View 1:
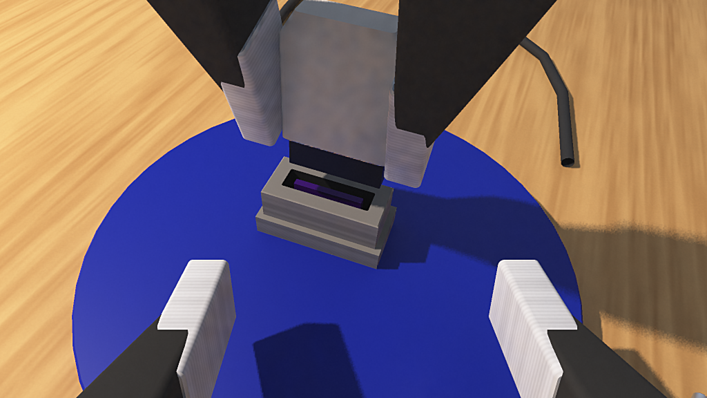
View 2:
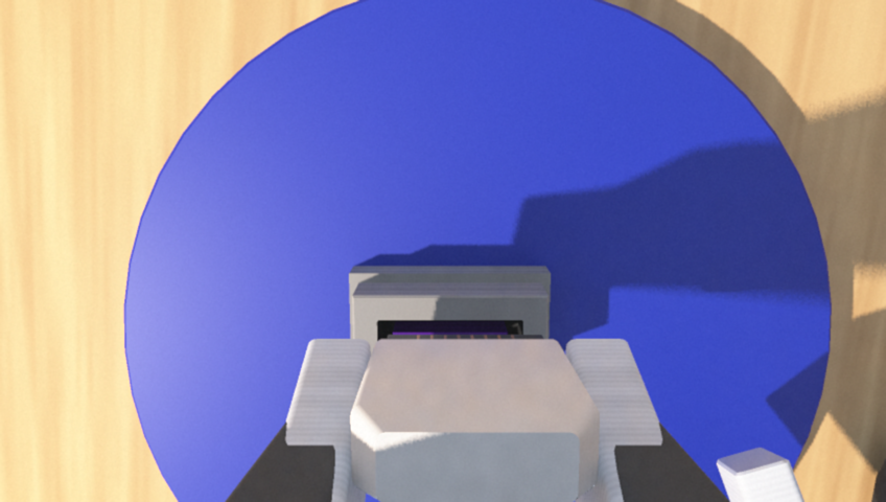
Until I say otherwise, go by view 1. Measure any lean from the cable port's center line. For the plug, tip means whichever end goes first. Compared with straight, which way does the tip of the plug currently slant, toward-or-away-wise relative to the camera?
Toward the camera
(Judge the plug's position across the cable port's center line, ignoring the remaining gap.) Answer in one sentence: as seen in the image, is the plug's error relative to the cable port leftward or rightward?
Its error is rightward.
